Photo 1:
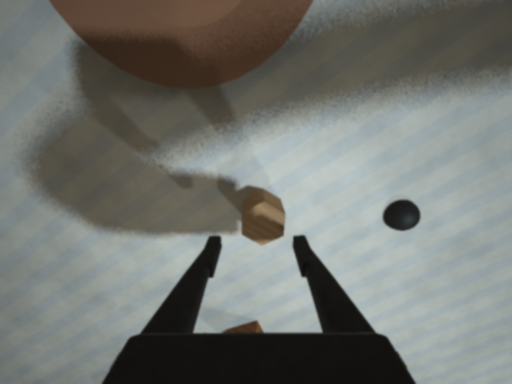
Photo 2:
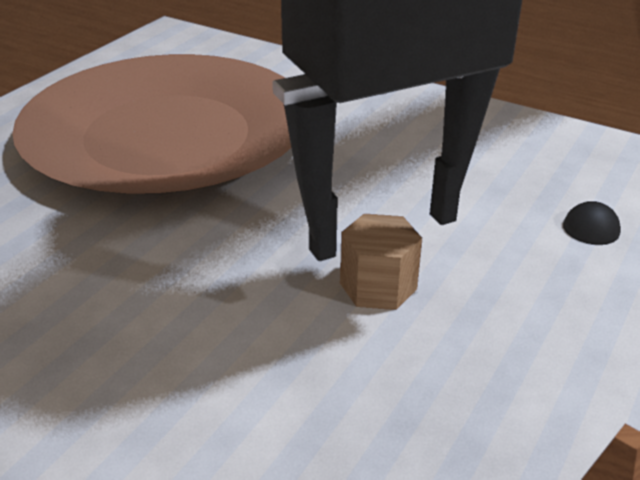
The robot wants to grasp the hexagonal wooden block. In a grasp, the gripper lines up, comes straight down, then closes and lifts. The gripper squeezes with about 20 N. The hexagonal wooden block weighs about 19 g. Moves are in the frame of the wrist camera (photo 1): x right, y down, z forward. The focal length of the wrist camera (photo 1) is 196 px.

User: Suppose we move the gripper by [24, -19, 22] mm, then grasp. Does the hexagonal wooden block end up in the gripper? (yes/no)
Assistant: no

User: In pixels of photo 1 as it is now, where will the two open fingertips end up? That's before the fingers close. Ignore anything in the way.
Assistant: [253, 213] and [315, 213]

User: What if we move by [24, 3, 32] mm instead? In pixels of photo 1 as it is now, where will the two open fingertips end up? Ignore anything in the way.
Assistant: [253, 236] and [311, 235]

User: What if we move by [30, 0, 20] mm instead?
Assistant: [260, 236] and [323, 235]
